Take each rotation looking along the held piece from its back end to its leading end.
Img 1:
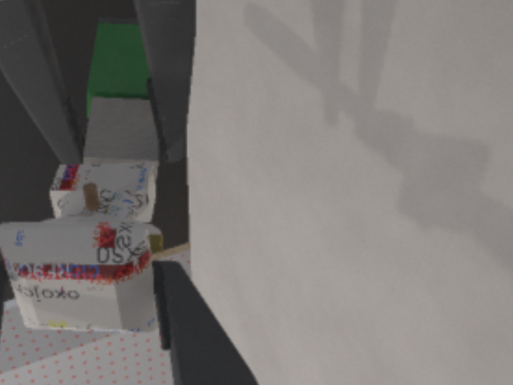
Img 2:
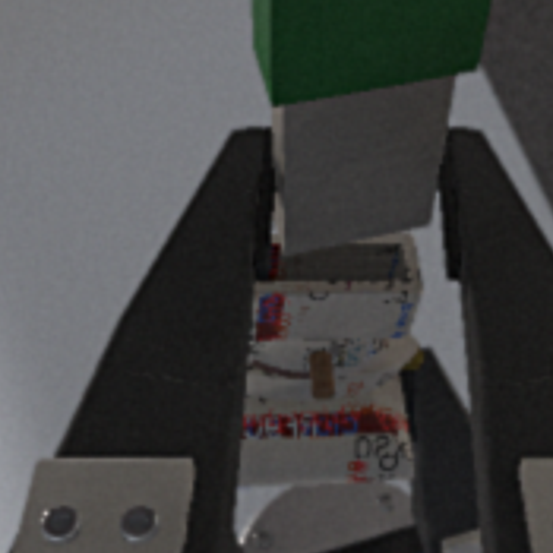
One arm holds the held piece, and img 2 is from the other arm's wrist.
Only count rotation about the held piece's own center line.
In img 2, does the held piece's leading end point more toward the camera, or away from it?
toward
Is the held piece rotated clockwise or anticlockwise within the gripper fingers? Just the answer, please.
anticlockwise
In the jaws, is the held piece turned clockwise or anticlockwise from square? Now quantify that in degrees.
9° anticlockwise
